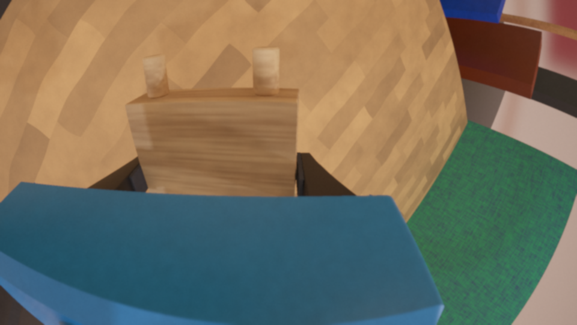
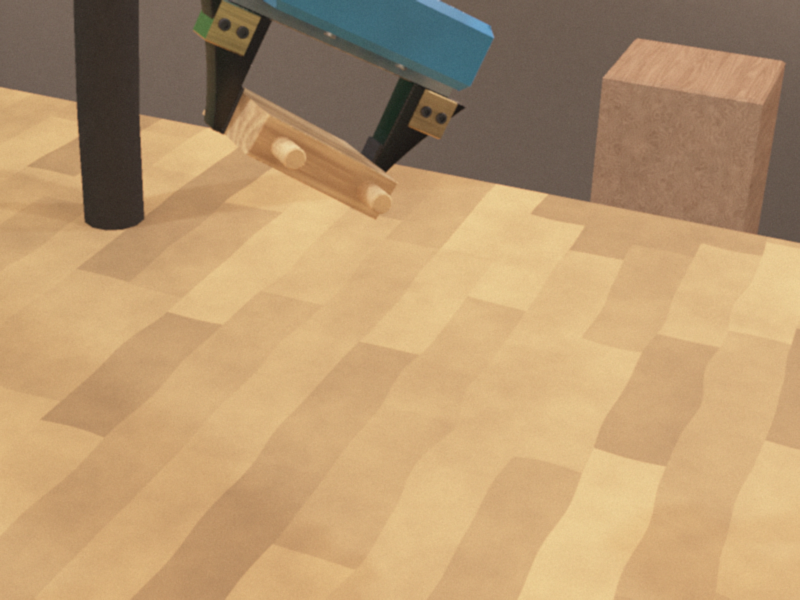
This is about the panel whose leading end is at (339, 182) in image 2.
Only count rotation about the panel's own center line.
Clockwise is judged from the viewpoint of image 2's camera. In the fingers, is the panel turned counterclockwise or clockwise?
Clockwise
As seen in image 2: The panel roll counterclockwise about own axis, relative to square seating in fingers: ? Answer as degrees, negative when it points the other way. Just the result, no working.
-5
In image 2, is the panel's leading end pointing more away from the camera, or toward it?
Toward
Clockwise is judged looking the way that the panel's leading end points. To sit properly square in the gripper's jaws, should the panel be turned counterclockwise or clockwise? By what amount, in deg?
Clockwise, 5°
